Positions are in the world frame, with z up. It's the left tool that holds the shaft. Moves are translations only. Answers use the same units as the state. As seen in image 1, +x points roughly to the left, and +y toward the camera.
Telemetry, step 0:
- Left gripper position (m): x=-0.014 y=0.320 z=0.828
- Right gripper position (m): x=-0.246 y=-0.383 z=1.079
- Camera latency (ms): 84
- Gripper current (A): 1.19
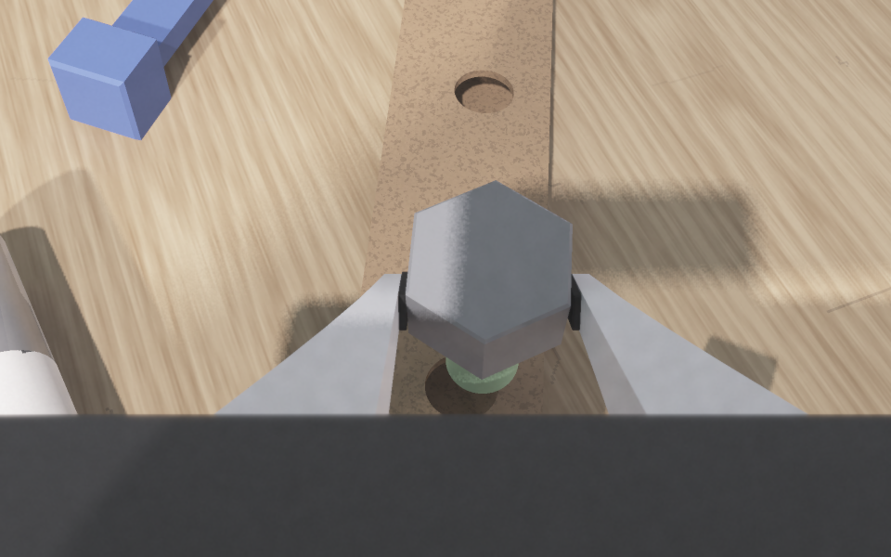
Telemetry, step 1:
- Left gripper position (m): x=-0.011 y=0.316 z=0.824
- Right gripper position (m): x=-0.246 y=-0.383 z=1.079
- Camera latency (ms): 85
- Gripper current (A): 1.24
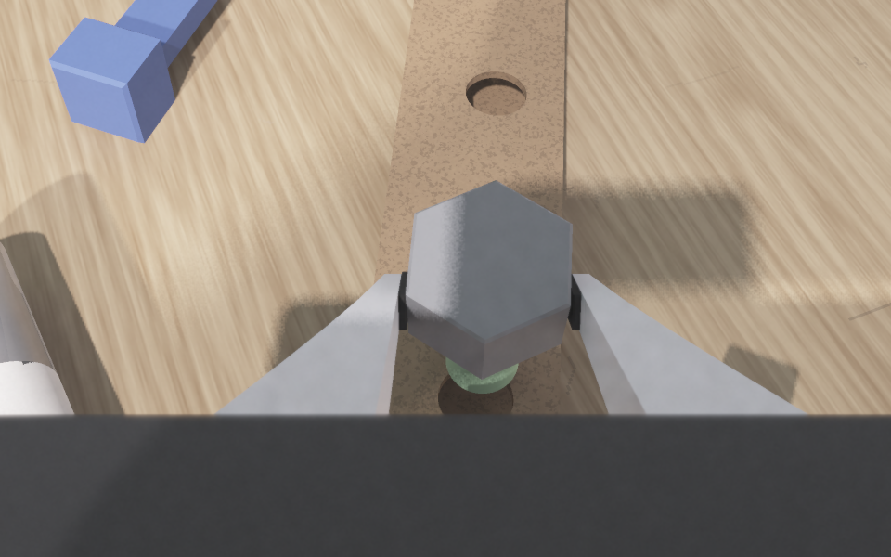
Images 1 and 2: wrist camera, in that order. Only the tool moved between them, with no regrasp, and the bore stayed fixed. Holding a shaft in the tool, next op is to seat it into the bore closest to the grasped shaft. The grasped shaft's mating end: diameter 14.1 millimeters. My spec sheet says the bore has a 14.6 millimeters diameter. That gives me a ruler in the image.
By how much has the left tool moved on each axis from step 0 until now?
x=0.003 y=-0.004 z=-0.004
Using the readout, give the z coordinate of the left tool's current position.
0.824 m
